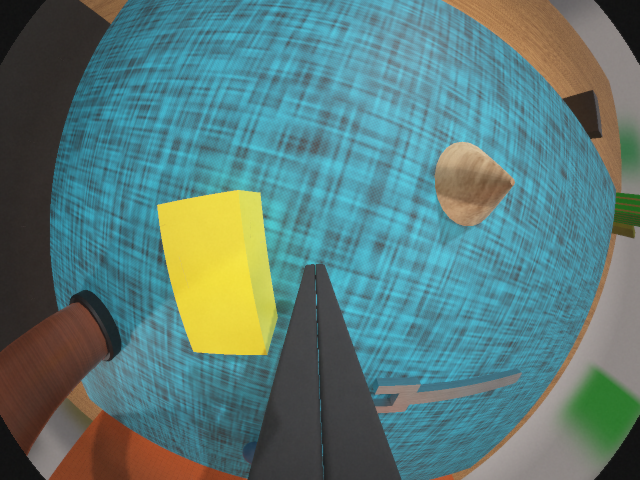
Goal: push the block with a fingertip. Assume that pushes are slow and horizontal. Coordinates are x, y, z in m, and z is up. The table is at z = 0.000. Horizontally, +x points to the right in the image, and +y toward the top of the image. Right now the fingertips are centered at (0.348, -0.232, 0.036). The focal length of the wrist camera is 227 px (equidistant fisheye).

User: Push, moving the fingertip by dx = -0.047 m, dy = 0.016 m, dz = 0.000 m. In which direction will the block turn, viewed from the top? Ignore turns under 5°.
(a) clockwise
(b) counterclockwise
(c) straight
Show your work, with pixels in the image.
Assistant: The push goes from (315, 270) to (231, 242).
In the image, it goes mostly left.
The center of mass is at (223, 271). Projected to the push's height, it's at (215, 277).
The push's line passes above the center of mass.
Pushing left, above the center of mass, turns it counterclockwise.
Answer: b

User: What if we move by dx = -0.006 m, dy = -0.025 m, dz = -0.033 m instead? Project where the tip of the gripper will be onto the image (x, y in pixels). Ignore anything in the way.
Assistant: (306, 290)
